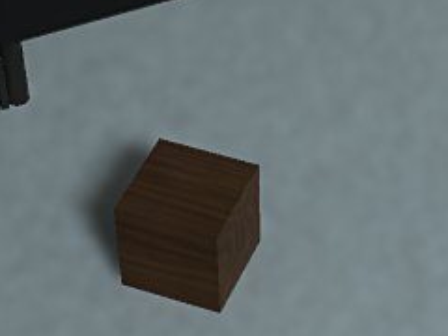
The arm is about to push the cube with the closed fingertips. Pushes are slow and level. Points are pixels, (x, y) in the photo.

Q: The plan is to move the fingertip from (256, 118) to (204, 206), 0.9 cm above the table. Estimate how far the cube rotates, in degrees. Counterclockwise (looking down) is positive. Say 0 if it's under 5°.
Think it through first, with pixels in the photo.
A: In the photo, it goes mostly down.
The center of mass is at (189, 225). Projected to the push's height, it's at (190, 232).
The push's line passes through the center of mass.
Pushing down, through the center of mass, slides it with almost no turn.
Answer: 0
